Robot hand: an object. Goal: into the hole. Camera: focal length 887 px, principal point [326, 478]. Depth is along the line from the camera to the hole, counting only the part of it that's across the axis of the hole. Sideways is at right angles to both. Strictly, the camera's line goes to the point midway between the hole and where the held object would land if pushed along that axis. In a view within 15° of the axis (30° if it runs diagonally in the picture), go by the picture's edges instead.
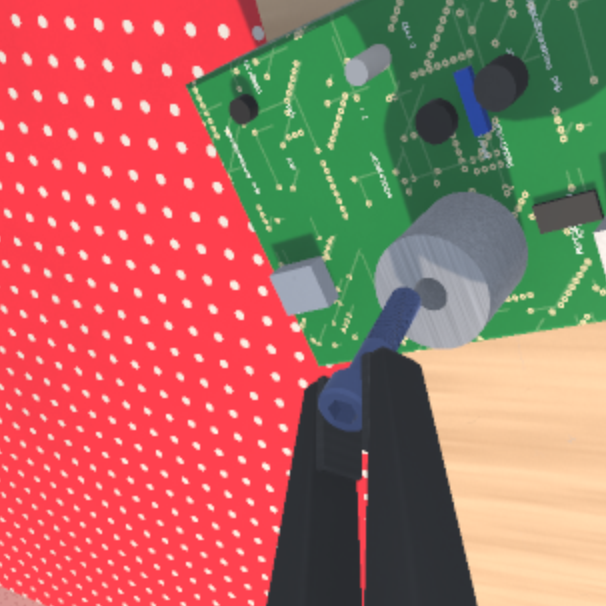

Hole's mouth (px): [430, 294]
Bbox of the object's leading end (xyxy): [391, 286, 421, 312]
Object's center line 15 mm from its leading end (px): [372, 359]
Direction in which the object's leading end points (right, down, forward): [0.38, -0.70, 0.61]
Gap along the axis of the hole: 2.7 mm
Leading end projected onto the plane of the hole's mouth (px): [414, 291]
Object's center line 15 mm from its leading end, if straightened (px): [361, 348]

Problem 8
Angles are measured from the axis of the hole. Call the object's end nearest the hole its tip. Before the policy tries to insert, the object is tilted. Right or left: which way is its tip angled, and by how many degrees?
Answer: Left, 9 degrees

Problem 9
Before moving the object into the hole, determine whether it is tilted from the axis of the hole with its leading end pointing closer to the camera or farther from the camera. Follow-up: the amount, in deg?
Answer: 1 deg closer

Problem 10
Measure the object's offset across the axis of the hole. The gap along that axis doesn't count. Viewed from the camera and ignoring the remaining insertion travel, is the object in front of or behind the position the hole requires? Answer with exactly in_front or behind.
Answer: behind

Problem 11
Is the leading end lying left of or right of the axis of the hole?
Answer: Left

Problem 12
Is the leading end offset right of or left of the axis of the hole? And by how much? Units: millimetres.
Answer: 2.1 mm left
